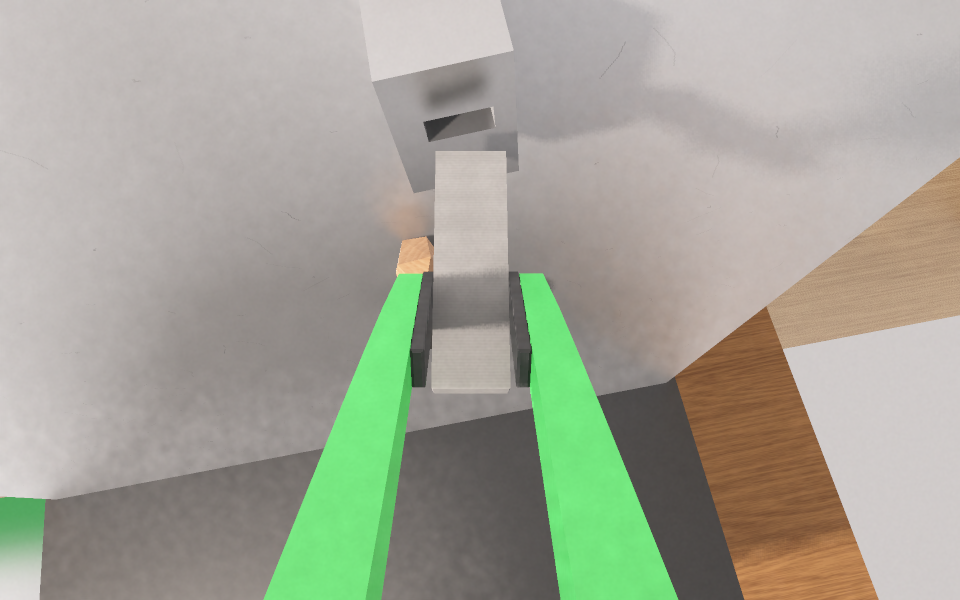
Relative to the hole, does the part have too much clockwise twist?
Yes.

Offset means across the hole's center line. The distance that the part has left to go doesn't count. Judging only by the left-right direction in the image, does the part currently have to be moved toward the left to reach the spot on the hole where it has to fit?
Yes

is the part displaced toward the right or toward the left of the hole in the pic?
toward the right

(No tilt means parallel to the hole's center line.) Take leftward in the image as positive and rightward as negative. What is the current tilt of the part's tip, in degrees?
-11°

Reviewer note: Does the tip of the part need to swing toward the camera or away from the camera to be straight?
The tip needs to swing 3° away from the camera.
